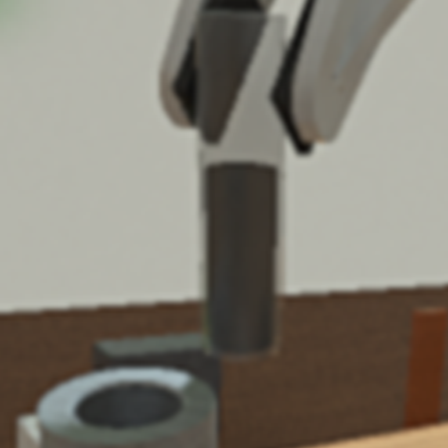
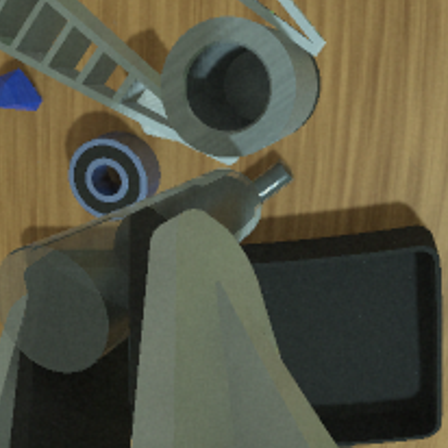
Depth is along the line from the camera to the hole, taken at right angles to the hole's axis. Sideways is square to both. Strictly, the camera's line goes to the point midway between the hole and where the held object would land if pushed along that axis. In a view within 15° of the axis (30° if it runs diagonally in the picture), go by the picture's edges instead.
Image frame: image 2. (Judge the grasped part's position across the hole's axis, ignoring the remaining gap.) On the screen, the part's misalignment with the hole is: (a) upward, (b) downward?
(b) downward
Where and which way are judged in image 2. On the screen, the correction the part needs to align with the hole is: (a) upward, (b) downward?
(a) upward
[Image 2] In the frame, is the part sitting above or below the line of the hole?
Below
